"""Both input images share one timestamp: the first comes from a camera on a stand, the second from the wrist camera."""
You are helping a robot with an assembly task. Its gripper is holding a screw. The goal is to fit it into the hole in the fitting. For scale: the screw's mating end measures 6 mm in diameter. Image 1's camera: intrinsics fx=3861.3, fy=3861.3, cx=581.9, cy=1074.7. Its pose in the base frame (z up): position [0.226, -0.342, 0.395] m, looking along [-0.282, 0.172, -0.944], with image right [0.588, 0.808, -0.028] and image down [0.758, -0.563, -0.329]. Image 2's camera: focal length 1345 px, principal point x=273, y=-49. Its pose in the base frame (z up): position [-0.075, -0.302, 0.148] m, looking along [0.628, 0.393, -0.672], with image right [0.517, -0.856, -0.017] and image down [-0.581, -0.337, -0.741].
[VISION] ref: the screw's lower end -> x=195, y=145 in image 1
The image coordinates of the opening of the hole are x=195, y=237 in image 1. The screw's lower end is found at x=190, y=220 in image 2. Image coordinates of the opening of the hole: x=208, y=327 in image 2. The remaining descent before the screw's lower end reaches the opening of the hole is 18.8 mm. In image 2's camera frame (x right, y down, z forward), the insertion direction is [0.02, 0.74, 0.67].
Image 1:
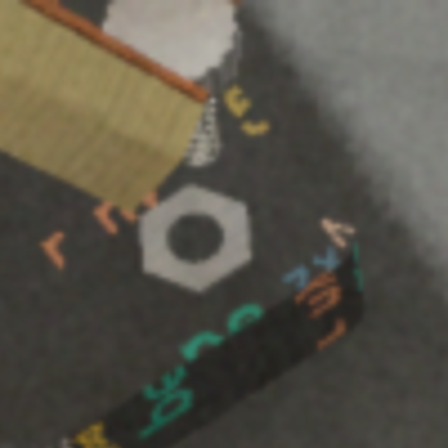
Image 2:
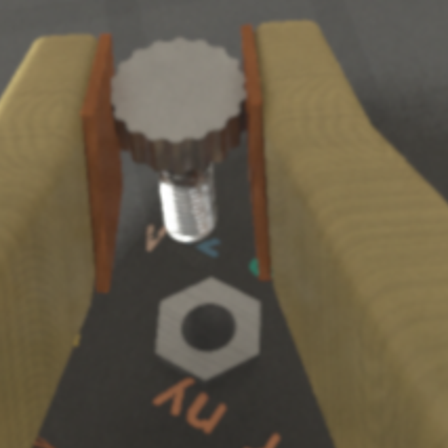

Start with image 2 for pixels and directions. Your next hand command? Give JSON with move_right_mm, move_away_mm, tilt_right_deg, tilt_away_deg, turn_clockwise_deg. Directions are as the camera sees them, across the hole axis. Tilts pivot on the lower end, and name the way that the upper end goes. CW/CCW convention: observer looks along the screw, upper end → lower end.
{"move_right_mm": 1.0, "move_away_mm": -2.2, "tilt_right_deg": 0, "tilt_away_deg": 0, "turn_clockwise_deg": 0}
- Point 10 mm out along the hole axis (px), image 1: x=184, y=190
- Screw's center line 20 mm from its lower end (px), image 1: x=172, y=41
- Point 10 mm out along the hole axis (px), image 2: x=204, y=280
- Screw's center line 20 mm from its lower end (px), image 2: x=179, y=105
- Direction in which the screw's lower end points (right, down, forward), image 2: [0.02, 0.74, 0.67]
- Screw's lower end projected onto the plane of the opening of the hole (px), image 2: x=199, y=312
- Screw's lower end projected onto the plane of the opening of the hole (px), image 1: x=215, y=234
